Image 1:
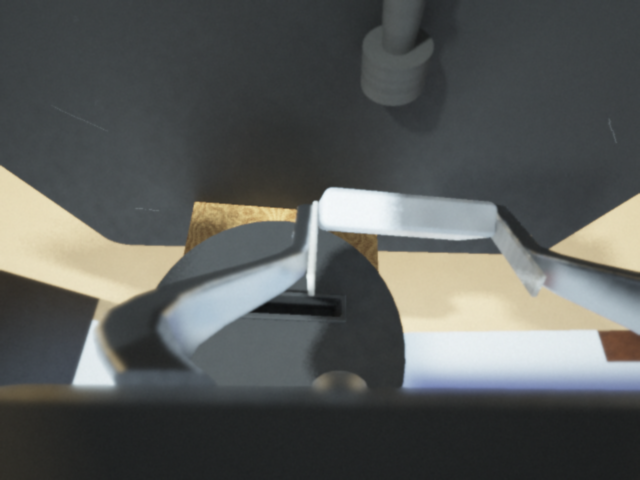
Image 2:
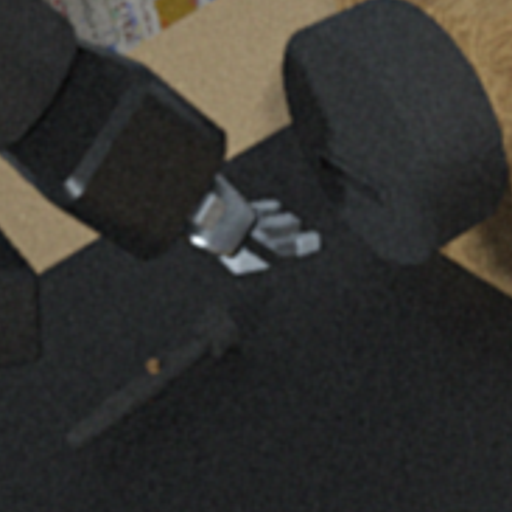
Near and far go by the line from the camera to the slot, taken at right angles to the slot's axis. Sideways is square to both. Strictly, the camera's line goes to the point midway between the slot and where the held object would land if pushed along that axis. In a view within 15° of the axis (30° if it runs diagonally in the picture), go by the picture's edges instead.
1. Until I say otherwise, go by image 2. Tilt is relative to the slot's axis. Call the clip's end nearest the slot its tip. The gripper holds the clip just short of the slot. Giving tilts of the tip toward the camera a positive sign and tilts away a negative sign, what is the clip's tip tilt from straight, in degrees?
-12°
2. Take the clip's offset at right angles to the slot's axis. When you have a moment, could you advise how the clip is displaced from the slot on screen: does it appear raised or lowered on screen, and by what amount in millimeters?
Lowered, 4.3 mm
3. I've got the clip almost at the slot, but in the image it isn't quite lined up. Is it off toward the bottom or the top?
bottom
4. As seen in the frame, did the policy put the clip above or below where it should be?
Below
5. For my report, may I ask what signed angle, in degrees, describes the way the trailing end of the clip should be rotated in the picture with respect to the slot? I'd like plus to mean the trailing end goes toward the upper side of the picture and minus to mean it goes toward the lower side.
-17°
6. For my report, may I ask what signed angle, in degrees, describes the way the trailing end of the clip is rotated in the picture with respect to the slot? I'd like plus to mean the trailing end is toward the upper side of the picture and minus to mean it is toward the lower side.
+17°
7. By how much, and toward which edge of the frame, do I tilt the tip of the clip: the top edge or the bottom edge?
17° toward the top edge
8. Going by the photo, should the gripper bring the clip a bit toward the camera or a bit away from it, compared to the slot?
A bit toward the camera, 36.3 mm.
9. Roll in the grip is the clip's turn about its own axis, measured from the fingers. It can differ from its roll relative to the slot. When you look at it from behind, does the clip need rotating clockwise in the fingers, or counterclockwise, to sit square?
counterclockwise
